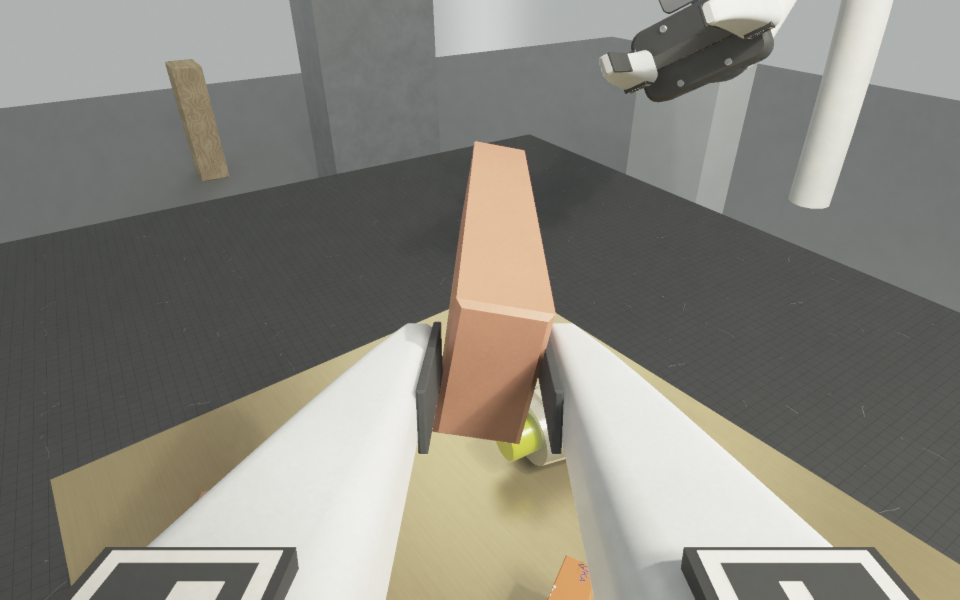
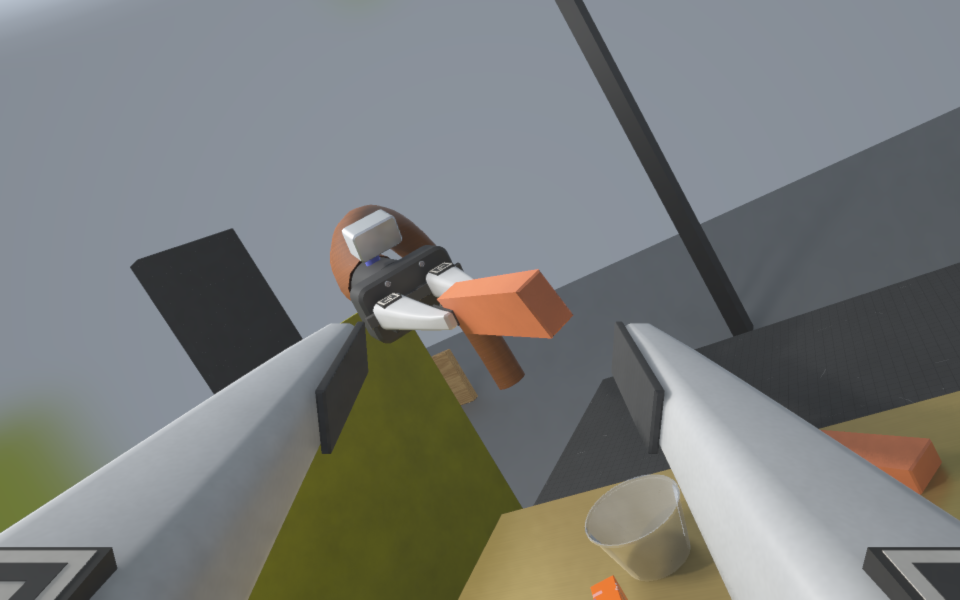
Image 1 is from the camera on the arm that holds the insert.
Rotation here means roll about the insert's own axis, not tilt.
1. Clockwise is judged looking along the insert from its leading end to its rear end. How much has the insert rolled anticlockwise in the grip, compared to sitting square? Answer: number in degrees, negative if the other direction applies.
11

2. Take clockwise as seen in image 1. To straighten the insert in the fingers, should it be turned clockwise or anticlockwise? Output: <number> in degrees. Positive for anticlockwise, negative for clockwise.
11

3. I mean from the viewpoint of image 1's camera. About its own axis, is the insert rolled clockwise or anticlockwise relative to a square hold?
clockwise
